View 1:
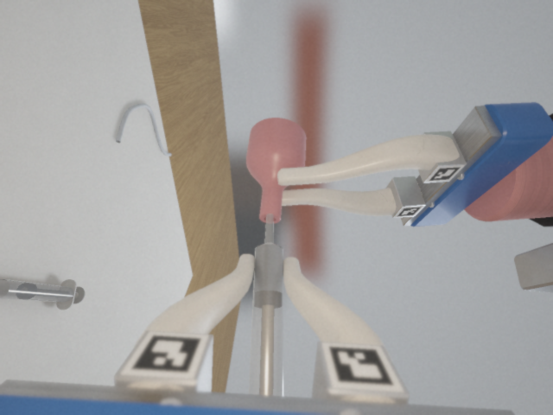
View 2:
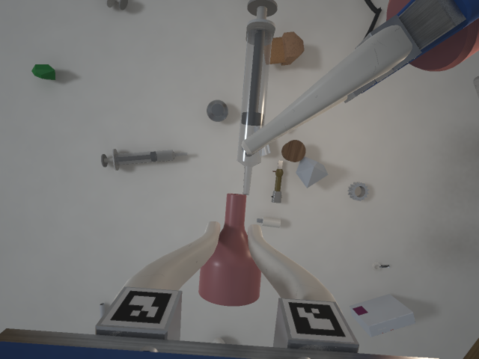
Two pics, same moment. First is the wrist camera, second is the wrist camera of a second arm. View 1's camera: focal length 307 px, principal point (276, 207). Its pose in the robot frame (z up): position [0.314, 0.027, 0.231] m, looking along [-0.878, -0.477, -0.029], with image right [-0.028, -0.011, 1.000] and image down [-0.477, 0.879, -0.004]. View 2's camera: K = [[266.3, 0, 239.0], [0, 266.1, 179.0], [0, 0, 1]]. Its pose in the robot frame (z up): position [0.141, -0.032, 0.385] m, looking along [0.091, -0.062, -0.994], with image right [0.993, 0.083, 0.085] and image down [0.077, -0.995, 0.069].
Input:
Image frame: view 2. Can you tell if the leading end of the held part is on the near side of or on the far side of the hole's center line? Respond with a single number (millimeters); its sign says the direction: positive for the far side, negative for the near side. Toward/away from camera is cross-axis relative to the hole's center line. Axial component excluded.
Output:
0.3

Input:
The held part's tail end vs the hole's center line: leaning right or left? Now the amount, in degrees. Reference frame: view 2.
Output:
0°

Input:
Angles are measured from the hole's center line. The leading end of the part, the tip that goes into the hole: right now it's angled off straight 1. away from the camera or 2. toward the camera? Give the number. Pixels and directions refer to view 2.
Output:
1

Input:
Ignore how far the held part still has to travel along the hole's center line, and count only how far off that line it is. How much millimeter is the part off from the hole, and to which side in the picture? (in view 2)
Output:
5.8 mm to the right

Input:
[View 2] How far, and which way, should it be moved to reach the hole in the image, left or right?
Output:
5.8 mm left
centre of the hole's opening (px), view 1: (269, 219)
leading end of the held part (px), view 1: (270, 215)
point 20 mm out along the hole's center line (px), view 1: (266, 252)
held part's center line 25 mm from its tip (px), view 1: (269, 257)
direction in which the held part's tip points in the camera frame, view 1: [0.01, -0.88, 0.48]
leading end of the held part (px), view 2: (246, 194)
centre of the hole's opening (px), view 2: (236, 194)
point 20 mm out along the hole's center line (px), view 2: (239, 162)
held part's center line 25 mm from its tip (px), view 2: (249, 154)
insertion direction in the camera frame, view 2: [-0.08, 1.00, 0.00]
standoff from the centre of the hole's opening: 0.3 mm
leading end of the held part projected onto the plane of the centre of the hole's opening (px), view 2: (246, 194)
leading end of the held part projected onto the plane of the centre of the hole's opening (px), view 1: (270, 214)
